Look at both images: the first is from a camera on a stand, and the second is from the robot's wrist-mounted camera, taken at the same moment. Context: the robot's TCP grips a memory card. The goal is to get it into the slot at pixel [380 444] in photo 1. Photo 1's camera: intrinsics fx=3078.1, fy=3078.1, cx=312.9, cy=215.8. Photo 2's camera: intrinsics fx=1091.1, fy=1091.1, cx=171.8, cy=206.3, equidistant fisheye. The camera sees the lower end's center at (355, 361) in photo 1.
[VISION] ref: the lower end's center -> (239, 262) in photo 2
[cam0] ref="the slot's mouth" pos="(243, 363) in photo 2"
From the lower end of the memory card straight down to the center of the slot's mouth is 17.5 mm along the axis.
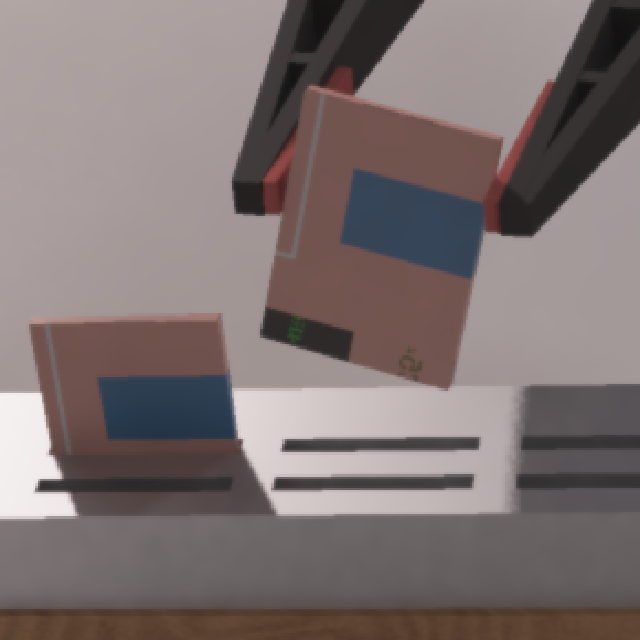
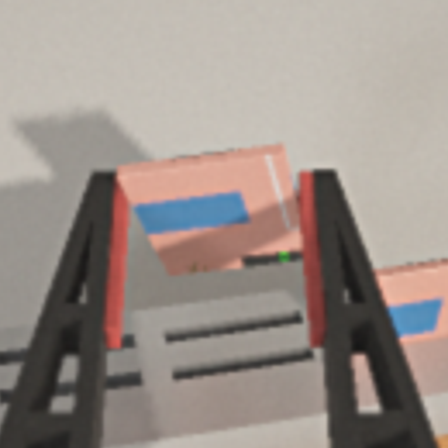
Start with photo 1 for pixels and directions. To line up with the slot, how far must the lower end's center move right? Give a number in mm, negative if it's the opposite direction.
+1.9
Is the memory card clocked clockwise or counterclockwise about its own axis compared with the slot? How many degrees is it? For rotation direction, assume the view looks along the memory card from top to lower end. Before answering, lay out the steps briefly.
Across its lower end, its midline runs from (262, 334) to (450, 388)
Matched to the slot, that would run from (258, 340) to (453, 382)
So it's rolled about 11° clockwise
=> 11° clockwise
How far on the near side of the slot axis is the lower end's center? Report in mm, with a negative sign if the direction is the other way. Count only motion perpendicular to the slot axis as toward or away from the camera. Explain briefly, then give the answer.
Photo 1: lower end at (355, 361), slot at (380, 444)
Photo 2: lower end at (239, 262), slot at (243, 363)
Let g be the gap along the axis, d the offset away from photo 1's camera, and s the offset to the right in photo 1
s ≈ -1.9 mm
In photo 1 it looks 10.2 mm out along the axis: 0.83 g + 0.56 d = 10.2
In photo 2 it looks 16.5 mm out along the axis: 0.59 g - 0.73 d - 0.34 s = 16.5
Solving: g = 17.4 mm, d = -7.6 mm
=> +7.6
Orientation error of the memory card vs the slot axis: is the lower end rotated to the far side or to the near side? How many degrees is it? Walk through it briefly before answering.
If it were straight, the memory card would be seen about 58° from end-on
It's seen about 67° from end-on
Its top leans 67 - 58 = 9° to the far side, so its lower end points to the near side
=> 9° to the near side
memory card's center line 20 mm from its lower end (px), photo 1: (385, 207)
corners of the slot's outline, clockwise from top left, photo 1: (284, 438), (480, 436), (478, 450), (280, 452)
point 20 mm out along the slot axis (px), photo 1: (365, 309)
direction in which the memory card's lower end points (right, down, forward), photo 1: [-0.17, 0.92, 0.34]
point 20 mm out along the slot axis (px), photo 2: (247, 288)
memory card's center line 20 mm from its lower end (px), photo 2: (216, 202)
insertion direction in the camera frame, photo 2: [0.02, 0.70, 0.71]
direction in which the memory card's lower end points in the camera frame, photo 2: [0.23, 0.49, 0.84]
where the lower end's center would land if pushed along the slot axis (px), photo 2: (237, 328)
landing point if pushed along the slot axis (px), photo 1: (369, 480)
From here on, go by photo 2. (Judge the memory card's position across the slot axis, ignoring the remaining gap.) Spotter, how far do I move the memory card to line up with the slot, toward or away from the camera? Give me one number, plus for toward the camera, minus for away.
+7.7 mm
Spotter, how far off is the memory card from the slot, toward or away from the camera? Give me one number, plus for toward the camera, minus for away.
-7.7 mm
